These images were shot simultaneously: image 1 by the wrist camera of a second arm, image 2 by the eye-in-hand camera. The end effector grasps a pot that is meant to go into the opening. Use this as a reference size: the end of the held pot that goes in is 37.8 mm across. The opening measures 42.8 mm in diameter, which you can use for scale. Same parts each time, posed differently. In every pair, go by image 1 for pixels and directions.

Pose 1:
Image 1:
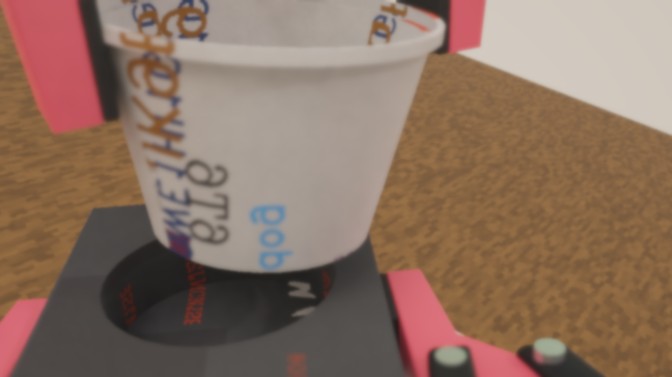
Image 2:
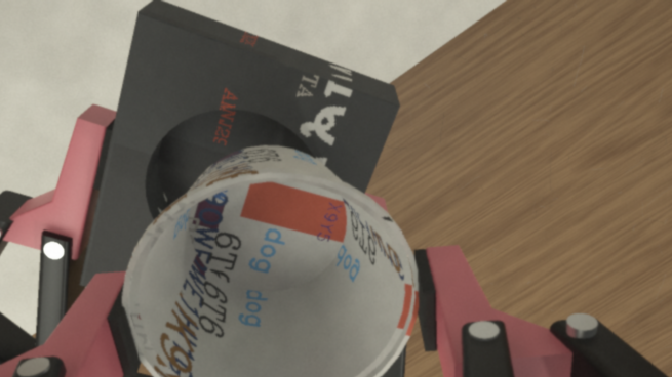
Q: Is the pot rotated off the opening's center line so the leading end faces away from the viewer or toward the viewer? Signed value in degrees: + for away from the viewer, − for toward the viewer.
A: -1

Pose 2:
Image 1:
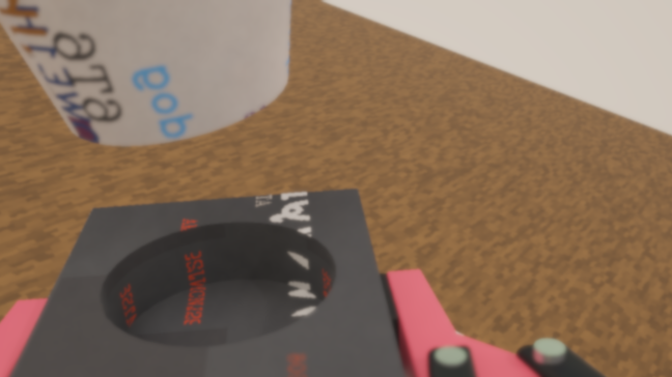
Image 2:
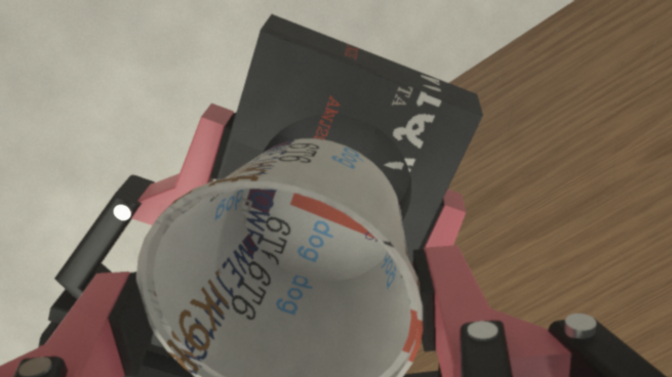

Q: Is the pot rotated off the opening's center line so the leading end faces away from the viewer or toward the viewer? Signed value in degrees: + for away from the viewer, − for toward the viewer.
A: 4

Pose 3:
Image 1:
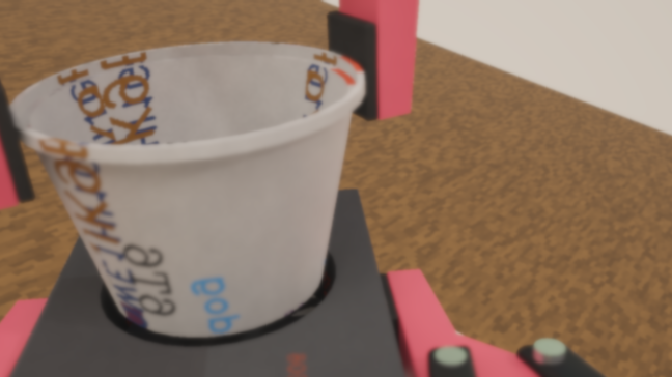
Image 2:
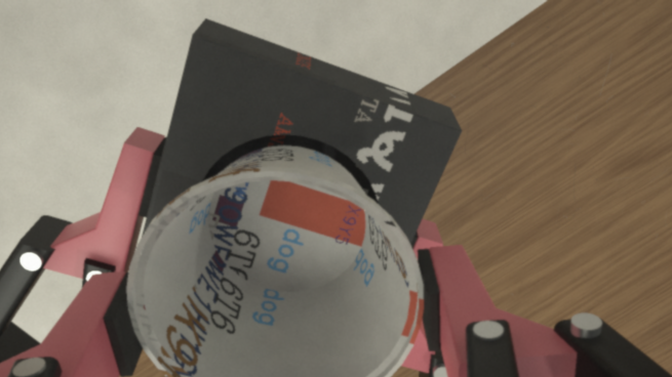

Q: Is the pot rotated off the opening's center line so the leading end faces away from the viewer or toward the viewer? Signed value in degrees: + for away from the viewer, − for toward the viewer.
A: 0
